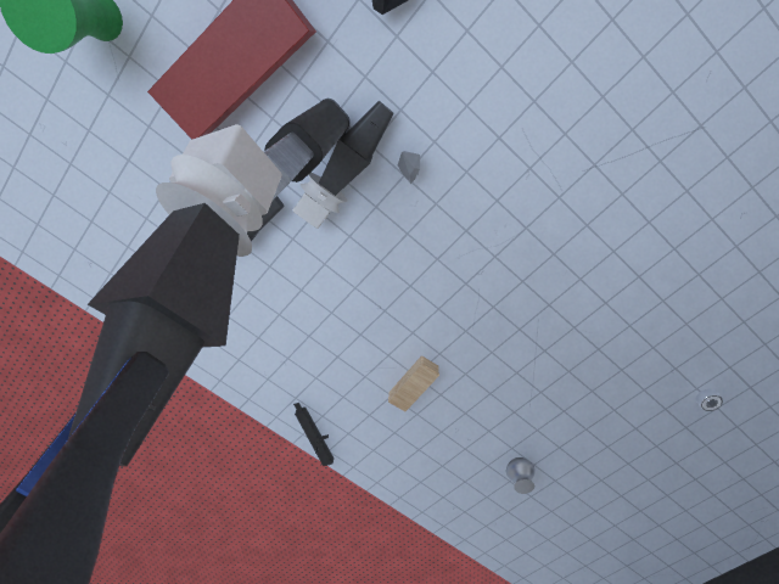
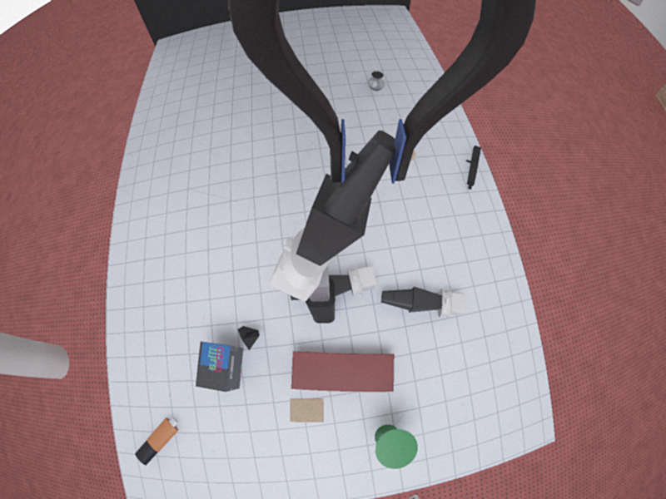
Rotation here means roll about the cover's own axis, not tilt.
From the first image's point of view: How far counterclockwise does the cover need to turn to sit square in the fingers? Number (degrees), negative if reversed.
15
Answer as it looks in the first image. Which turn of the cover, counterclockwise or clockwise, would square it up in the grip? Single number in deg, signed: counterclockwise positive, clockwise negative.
15
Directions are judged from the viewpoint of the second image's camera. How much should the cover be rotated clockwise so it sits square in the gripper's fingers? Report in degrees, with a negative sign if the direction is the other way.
-15
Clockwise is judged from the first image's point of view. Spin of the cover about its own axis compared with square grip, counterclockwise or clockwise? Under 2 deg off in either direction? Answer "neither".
clockwise
